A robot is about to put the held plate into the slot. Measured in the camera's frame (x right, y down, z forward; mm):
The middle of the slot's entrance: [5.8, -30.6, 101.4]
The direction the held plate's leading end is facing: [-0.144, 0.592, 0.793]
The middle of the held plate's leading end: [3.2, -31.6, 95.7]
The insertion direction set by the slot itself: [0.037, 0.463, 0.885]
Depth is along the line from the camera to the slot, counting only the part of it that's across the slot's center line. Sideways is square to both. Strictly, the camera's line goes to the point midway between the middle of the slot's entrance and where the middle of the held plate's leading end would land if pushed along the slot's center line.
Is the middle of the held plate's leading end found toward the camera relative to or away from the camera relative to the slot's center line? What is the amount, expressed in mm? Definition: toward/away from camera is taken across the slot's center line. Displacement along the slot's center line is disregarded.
toward, 2 mm
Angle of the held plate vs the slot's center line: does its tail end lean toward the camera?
no
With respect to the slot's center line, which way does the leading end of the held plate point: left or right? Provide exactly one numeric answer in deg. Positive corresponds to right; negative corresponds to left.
-10.2
